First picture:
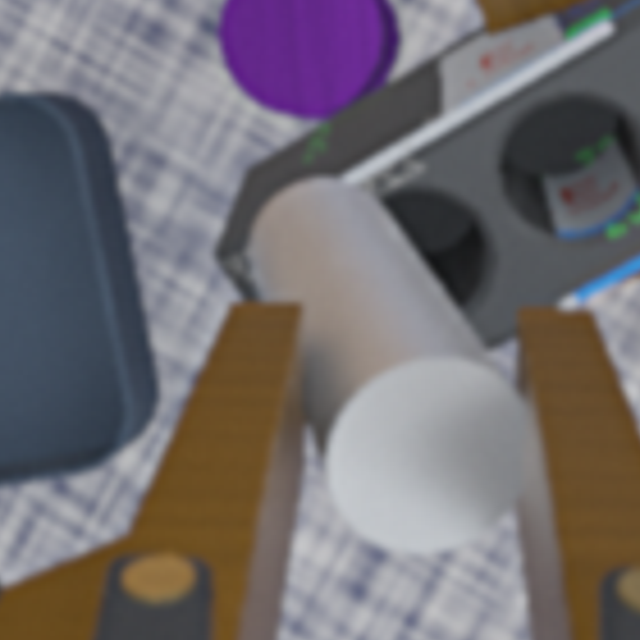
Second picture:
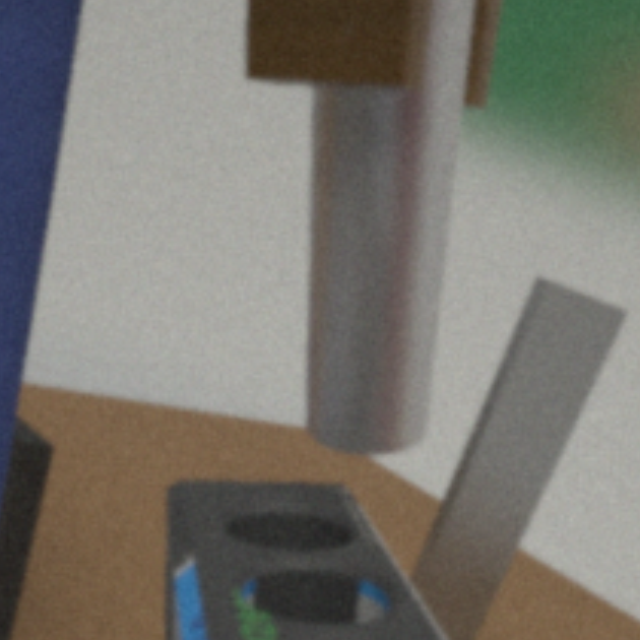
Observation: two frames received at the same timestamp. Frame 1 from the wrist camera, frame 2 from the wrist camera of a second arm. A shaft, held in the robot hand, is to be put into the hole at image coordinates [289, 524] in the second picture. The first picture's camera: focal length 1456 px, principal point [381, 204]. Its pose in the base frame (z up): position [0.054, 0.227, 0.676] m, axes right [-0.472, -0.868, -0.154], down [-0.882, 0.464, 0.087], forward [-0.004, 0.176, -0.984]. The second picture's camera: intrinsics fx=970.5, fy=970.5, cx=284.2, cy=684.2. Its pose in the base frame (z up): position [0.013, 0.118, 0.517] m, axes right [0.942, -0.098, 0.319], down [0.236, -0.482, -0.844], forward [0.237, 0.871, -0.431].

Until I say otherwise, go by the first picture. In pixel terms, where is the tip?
[322, 249]

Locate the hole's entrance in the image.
[416, 261]

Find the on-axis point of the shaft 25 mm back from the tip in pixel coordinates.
[357, 315]

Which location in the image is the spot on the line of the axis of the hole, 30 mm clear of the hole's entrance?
[415, 347]

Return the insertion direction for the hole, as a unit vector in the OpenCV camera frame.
[0.03, -0.31, 0.95]

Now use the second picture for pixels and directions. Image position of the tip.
[366, 426]

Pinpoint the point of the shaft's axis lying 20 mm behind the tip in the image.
[374, 297]

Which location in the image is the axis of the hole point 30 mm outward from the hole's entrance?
[304, 323]

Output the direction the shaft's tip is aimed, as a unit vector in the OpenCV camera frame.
[0.00, 0.75, 0.66]

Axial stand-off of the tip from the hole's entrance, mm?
14.1 mm

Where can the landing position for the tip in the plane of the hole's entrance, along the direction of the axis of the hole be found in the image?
[357, 511]

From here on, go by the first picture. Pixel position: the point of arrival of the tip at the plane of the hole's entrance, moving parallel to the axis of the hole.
[328, 215]

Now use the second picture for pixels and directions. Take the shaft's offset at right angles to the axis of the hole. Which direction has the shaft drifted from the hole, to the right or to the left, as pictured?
It has drifted to the right.

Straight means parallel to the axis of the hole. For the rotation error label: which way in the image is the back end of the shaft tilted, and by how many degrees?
Left, 3°

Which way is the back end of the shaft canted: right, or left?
It's canted left.

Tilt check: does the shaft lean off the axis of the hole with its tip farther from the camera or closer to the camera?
Farther

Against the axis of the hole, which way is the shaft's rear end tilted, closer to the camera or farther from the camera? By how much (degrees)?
13° closer

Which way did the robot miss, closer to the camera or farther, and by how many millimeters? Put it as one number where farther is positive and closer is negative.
+9.2 mm

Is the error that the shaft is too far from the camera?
Yes

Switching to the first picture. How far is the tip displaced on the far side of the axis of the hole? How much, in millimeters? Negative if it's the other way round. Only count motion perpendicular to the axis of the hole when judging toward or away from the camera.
-5.6

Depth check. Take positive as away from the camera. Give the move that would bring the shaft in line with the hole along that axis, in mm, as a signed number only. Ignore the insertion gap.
+5.6
